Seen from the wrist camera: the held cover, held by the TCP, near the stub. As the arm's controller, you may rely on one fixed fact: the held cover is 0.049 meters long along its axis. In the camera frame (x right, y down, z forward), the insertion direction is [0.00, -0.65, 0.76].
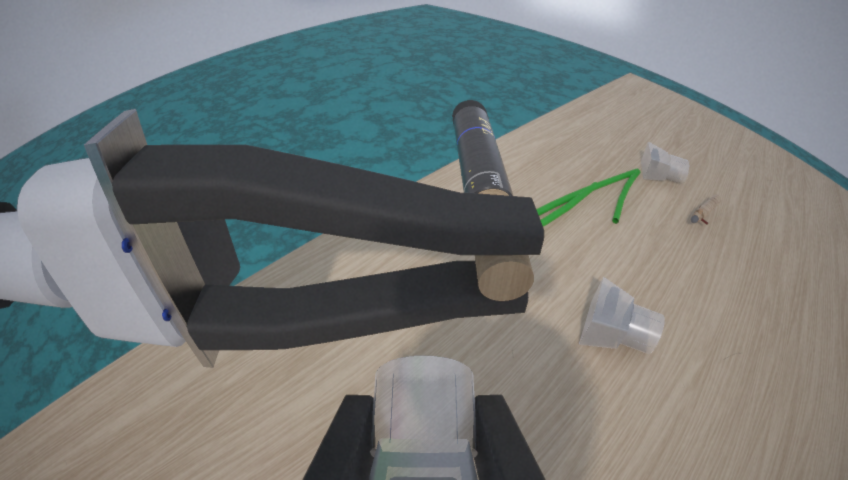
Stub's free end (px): (506, 282)
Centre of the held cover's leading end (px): (424, 377)
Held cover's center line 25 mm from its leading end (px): (423, 460)
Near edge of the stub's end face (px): (506, 261)
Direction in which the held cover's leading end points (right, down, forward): [0.01, -0.72, 0.70]
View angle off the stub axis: 47°
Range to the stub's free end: 12.5 cm
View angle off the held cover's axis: 65°
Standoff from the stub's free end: 23 mm
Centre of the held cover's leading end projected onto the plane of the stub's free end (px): (424, 318)
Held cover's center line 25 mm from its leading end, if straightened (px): (424, 457)

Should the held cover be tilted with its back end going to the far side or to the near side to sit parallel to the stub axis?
Near side

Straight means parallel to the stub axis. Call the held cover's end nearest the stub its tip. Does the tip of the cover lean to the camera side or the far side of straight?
It leans to the camera side, by 6°.

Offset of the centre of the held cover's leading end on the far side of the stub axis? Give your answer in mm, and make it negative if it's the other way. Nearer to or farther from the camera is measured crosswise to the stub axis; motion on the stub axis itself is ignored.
+13

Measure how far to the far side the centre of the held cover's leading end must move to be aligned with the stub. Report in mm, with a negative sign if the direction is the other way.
-13

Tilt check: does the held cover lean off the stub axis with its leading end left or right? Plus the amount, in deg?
Right, 1°
